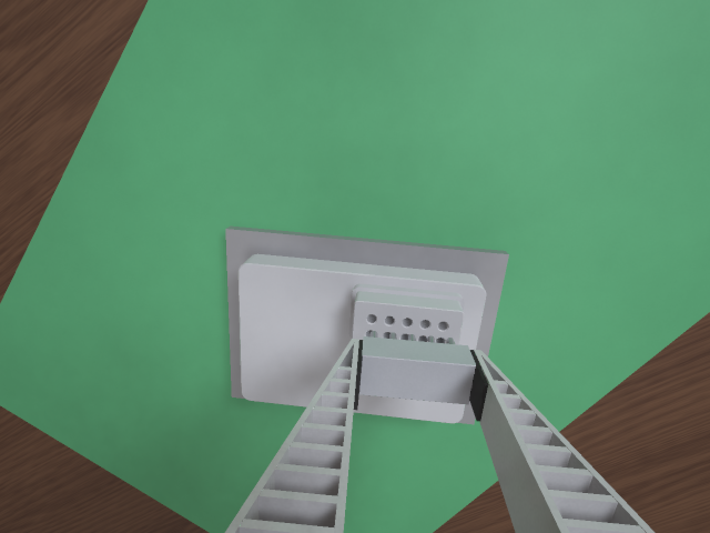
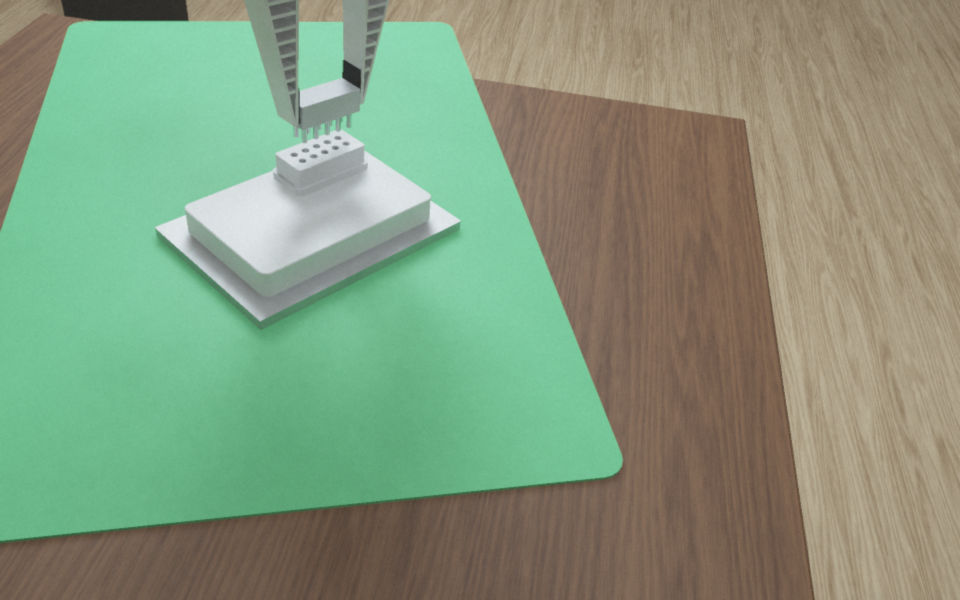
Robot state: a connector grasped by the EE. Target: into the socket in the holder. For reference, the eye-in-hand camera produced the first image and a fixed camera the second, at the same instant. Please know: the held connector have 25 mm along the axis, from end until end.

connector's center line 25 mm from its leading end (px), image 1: x=416, y=380
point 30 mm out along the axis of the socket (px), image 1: x=409, y=368
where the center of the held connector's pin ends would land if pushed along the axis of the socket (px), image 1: x=409, y=332
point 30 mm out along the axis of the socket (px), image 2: x=319, y=103
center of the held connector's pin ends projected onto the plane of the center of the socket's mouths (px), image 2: x=323, y=148
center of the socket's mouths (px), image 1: x=406, y=330
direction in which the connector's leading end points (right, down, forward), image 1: [0.05, -0.33, 0.94]
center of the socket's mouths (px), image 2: x=320, y=149
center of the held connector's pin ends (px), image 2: x=322, y=131
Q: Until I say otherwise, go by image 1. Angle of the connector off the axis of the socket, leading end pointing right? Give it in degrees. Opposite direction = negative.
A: -2
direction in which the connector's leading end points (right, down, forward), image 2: [-0.11, 0.77, 0.63]
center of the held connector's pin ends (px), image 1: x=410, y=345
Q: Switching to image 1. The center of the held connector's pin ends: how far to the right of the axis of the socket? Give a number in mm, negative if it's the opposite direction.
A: 1.4
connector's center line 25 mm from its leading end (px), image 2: x=322, y=92
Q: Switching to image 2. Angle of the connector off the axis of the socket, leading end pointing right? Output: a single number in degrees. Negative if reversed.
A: -1
